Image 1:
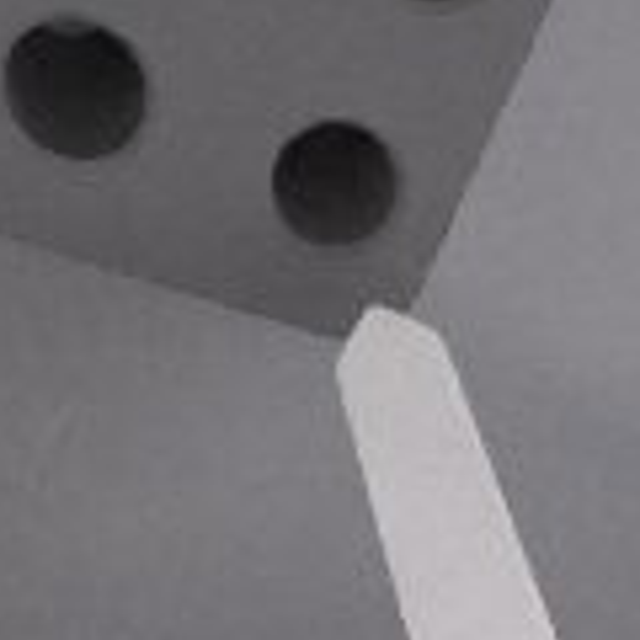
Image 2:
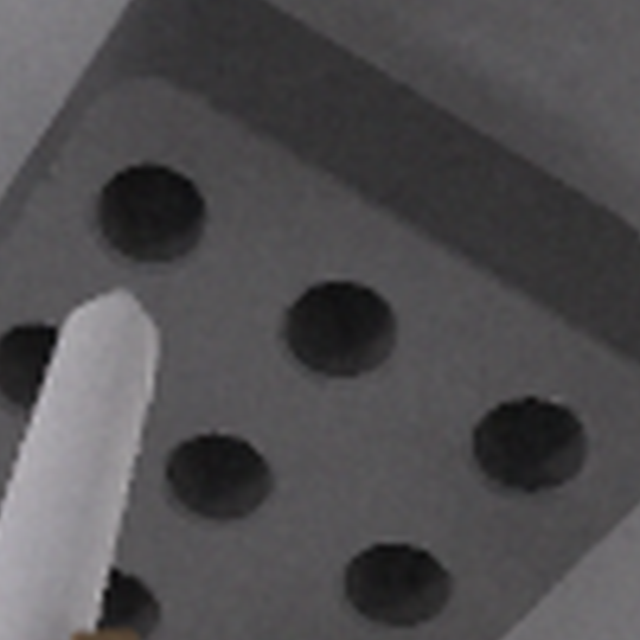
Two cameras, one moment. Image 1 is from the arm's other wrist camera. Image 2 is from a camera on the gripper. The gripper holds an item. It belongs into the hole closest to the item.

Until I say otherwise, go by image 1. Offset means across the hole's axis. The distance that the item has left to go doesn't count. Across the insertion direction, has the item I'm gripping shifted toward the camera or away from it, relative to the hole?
It has shifted away from the camera.
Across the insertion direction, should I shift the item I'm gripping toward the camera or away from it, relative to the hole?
I should shift it toward the camera.
